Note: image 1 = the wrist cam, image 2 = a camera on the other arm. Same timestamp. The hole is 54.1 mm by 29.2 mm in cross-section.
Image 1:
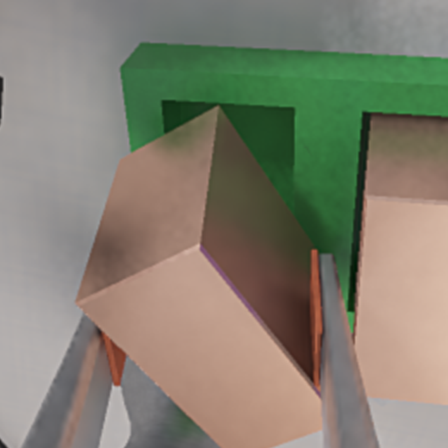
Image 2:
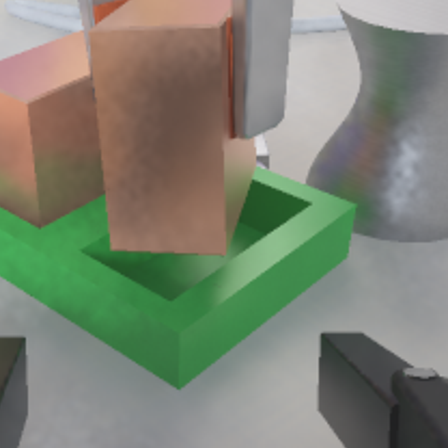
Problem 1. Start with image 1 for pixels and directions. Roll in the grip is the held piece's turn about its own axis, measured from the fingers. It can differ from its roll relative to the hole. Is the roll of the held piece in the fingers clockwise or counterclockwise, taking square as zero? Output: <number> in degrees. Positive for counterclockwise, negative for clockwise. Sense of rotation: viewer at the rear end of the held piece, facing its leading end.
+30
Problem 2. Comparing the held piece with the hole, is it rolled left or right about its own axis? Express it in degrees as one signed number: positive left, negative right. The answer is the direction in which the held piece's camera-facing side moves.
+30
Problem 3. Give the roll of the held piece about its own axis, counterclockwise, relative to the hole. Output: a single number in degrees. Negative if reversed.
+30
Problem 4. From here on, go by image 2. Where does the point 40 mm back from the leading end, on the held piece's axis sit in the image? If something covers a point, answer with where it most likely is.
(181, 36)
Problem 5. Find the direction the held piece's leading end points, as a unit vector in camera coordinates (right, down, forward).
[0.08, 0.87, 0.48]
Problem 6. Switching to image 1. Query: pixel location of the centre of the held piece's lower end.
(232, 217)
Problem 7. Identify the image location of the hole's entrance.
(231, 212)
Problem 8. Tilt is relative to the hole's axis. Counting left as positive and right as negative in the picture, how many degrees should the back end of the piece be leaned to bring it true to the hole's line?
8°
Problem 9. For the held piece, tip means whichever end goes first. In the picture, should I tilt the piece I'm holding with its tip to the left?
No
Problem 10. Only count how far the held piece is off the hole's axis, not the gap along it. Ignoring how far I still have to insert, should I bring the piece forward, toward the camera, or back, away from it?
I should bring it back.
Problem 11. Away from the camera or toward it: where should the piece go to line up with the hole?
Away from it
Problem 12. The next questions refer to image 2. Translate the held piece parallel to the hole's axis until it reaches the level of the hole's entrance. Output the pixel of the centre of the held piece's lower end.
(189, 228)
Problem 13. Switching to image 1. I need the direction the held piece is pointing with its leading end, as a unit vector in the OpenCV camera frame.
[0.00, -0.66, 0.75]
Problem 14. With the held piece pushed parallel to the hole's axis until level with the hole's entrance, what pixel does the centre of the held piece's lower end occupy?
(236, 204)
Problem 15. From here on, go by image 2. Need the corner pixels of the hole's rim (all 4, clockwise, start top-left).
(78, 250), (222, 167), (313, 203), (170, 301)
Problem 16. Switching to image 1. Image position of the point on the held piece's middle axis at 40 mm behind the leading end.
(221, 341)
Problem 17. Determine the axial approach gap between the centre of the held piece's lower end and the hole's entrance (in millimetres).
6.0 mm
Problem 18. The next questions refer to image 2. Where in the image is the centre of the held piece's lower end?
(190, 207)
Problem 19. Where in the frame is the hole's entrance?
(199, 226)
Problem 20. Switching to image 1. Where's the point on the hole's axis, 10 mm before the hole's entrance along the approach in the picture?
(223, 235)
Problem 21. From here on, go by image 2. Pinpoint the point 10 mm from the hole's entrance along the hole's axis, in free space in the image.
(200, 190)
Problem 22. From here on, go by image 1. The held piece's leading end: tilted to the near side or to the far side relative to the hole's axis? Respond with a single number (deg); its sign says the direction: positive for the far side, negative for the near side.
-1
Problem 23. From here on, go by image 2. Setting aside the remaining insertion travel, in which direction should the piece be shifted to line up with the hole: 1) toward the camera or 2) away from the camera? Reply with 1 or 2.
2
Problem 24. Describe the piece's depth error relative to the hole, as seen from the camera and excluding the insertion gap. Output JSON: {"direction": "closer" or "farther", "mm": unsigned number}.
{"direction": "closer", "mm": 0.9}
